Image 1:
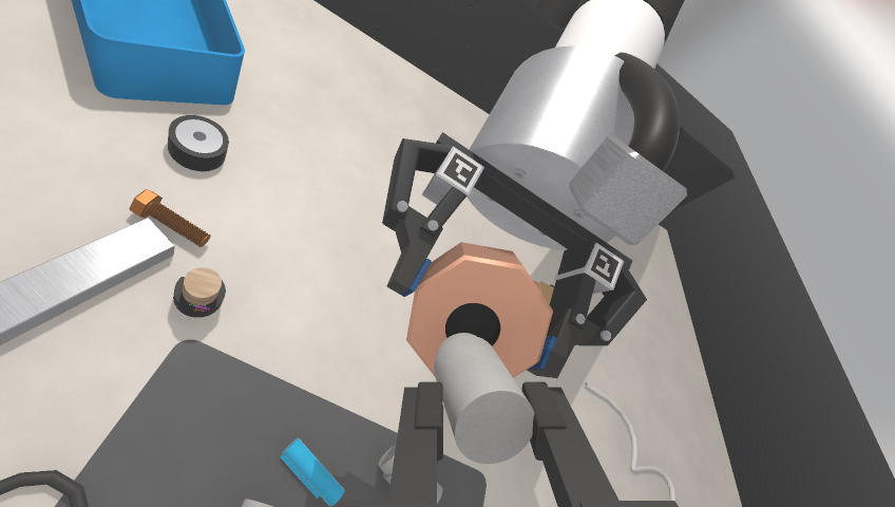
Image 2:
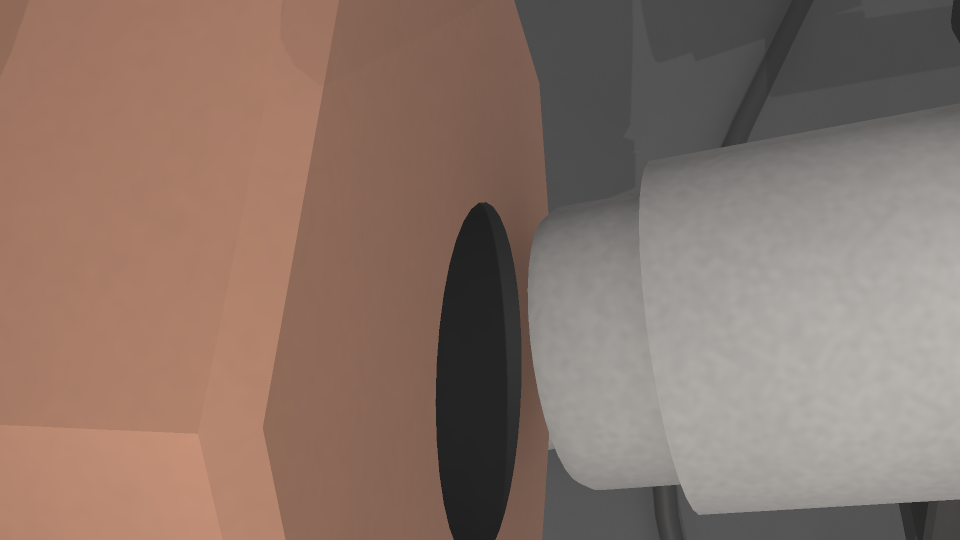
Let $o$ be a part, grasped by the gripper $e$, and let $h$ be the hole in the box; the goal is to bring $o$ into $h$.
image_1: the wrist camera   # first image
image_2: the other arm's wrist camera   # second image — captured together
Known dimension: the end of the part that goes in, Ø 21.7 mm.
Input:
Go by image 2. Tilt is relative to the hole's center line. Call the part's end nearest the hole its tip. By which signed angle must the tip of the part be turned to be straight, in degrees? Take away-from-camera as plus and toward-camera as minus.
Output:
-6.8°
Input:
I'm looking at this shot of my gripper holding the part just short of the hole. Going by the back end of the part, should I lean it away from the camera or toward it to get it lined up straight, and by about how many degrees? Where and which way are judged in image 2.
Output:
Away from the camera, 6.8°
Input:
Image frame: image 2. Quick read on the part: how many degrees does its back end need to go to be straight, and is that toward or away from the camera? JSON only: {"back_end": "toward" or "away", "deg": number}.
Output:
{"back_end": "away", "deg": 6.8}
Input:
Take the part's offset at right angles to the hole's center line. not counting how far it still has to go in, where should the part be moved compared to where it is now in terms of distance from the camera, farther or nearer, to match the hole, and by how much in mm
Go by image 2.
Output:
nearer, 11.3 mm
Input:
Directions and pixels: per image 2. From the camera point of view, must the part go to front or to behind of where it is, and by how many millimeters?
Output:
To front, 11.3 mm
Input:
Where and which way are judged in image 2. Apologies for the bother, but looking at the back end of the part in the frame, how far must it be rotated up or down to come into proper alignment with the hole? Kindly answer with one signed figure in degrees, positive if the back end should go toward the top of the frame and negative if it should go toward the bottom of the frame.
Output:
-7.7°
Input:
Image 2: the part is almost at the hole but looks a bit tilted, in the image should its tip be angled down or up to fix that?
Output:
its tip should be angled up.
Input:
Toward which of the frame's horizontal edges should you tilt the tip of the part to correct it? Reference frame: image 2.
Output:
Toward the top edge
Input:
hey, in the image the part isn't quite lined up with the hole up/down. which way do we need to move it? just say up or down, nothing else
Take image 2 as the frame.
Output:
down
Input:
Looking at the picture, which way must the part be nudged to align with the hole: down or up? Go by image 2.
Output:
Down
